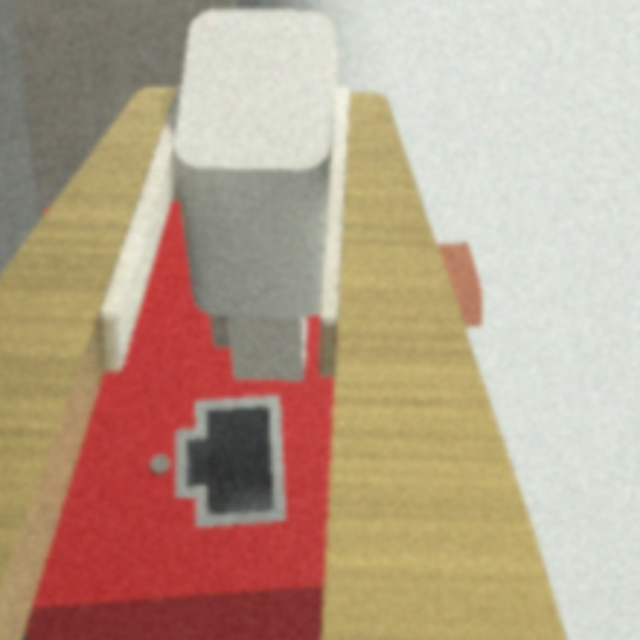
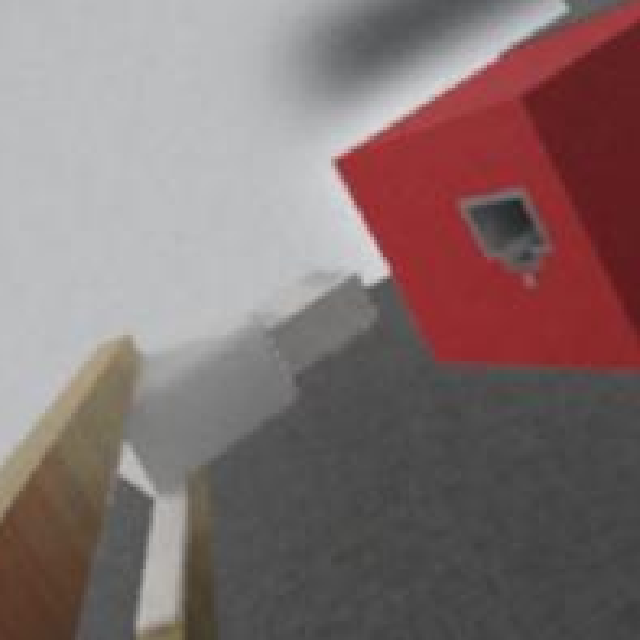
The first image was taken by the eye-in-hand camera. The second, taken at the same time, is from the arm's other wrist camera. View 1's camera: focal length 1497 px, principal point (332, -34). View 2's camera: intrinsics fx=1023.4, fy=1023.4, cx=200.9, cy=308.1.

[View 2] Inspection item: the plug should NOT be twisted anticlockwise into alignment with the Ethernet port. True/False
False

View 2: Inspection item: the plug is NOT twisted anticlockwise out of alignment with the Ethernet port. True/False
True

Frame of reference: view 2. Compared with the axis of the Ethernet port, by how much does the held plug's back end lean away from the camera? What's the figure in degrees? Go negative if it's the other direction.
1
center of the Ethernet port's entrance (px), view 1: (239, 459)
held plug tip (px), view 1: (272, 327)
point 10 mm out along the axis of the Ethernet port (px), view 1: (234, 415)
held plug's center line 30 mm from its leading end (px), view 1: (260, 132)
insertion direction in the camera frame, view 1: [0.01, 0.69, 0.72]
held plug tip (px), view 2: (345, 291)
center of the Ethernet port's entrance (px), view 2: (504, 225)
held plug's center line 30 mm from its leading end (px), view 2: (155, 417)
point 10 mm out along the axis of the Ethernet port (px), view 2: (451, 261)
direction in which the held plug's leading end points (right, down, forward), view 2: [0.80, -0.51, 0.30]
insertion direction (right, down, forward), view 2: [0.80, -0.51, 0.31]
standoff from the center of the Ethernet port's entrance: 25.5 mm
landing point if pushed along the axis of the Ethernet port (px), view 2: (486, 196)
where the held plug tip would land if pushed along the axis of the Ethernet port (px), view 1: (281, 449)

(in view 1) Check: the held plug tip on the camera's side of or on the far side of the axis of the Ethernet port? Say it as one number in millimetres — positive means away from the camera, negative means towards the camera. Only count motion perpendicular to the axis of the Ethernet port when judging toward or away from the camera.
0.6

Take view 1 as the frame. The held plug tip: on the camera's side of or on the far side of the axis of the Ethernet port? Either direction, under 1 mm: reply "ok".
ok
